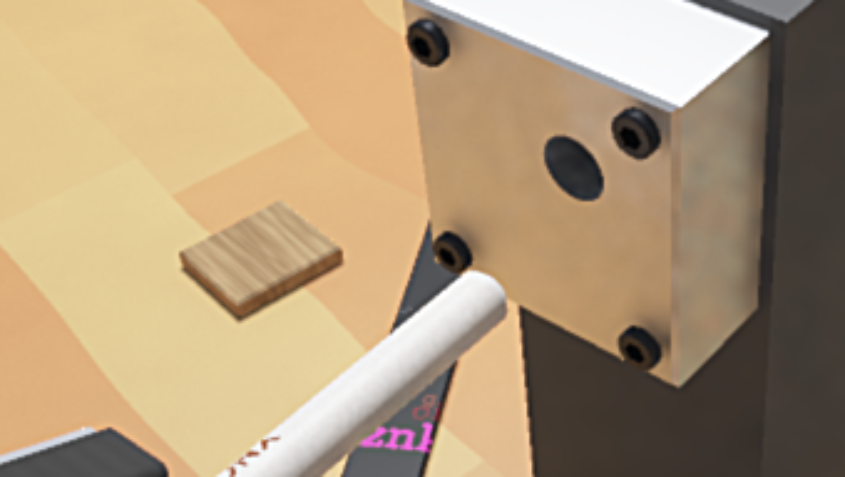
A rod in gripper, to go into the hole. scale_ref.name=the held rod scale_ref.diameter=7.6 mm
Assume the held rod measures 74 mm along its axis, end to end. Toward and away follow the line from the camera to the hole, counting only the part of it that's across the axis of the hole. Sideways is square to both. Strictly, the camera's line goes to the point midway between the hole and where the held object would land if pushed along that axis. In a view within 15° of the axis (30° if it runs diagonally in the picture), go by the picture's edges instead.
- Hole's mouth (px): (573, 168)
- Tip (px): (490, 291)
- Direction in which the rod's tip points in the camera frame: [0.60, -0.53, 0.60]
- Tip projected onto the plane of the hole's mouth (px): (574, 221)

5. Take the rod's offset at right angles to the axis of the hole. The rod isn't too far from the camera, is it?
Yes, it is.

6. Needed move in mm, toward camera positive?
7.2 mm
